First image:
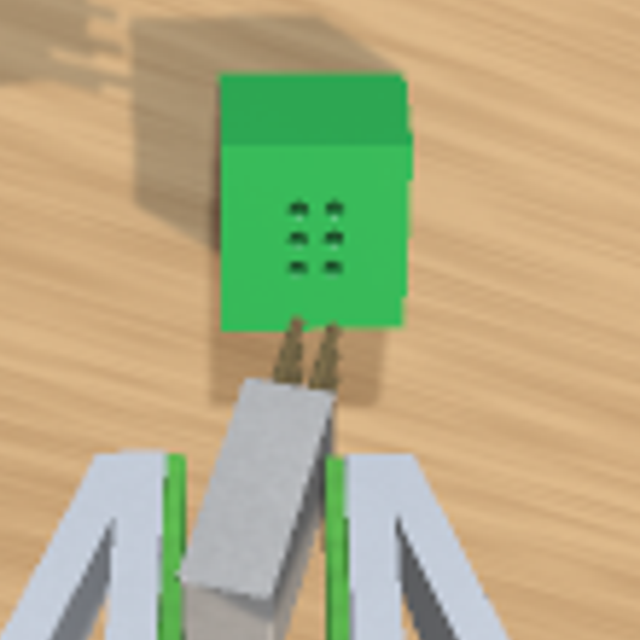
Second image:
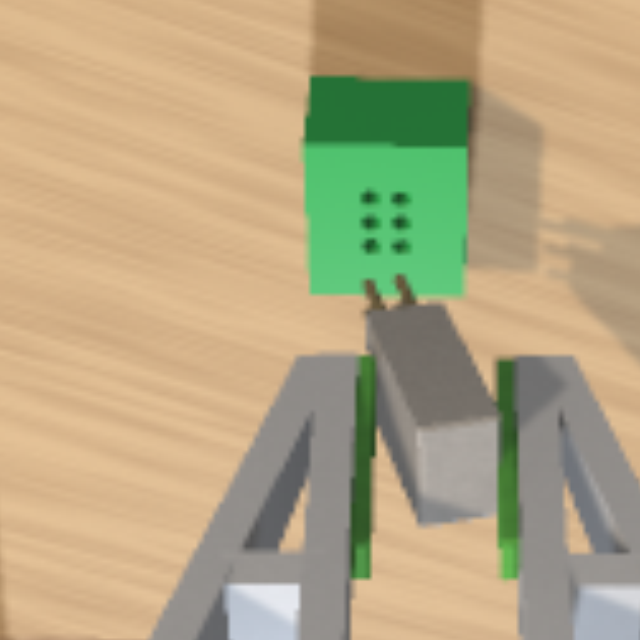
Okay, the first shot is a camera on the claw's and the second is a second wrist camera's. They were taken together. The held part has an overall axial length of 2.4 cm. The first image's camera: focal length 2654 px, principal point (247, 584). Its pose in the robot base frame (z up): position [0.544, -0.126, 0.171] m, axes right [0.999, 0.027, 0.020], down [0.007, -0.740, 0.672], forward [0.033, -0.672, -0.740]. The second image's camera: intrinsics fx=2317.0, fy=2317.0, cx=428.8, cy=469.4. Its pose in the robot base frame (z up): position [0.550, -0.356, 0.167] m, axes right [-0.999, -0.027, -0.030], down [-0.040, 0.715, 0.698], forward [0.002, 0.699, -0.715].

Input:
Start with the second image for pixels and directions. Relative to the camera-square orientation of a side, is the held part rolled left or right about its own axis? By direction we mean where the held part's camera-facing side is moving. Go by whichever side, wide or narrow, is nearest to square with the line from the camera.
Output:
right
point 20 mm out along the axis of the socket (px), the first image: (326, 414)
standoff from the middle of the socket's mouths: 12.0 mm
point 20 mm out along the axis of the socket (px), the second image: (375, 383)
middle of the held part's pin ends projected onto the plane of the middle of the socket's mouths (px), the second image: (391, 216)
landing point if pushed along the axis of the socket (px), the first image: (309, 248)
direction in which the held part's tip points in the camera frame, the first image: [0.25, -0.77, 0.58]

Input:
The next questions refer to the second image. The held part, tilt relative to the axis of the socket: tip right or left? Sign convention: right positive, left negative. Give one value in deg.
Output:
-15

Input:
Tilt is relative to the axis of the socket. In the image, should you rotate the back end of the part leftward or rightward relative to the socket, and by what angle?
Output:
Leftward, 15°
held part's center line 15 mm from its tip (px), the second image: (429, 406)
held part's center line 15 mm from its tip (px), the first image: (262, 516)
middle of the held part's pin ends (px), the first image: (315, 350)

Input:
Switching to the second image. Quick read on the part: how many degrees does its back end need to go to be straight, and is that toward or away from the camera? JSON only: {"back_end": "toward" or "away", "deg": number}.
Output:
{"back_end": "away", "deg": 12}

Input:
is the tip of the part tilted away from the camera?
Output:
yes
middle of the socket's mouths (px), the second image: (386, 223)
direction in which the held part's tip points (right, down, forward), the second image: [-0.24, -0.54, 0.81]
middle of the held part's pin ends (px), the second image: (384, 309)
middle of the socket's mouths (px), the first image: (315, 240)

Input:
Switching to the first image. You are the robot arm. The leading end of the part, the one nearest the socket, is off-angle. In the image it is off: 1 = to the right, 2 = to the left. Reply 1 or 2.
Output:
1

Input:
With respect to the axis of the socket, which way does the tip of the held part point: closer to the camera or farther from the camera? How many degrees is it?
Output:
10° closer

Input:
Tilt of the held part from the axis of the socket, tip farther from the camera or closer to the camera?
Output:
closer
